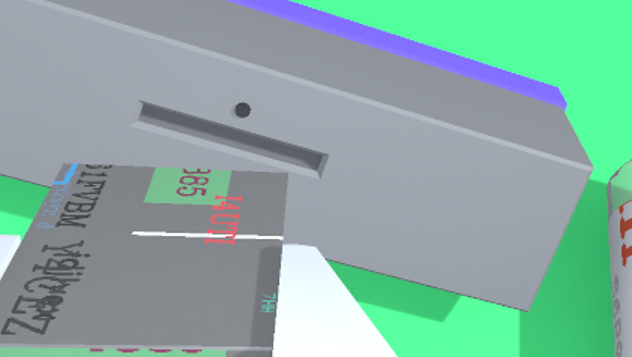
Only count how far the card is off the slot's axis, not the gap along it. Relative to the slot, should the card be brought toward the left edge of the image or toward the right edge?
It should be brought toward the right edge.

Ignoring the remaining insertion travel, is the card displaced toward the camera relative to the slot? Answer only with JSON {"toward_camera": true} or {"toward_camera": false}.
{"toward_camera": true}

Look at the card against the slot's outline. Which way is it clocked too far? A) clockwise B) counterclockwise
B
